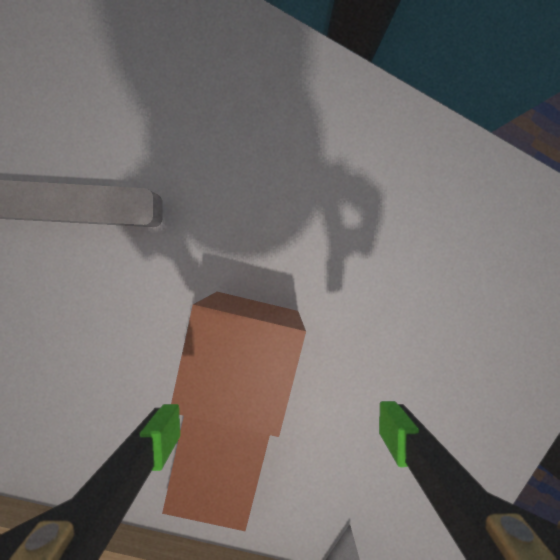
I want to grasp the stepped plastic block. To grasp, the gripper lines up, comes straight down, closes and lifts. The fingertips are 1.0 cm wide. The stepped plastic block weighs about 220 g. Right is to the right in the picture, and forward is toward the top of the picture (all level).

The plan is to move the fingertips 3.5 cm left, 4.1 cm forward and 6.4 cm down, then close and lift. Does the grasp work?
No

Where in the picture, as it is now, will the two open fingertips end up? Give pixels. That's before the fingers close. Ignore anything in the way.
(159, 287) and (280, 286)

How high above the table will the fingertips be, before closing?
2.1 cm
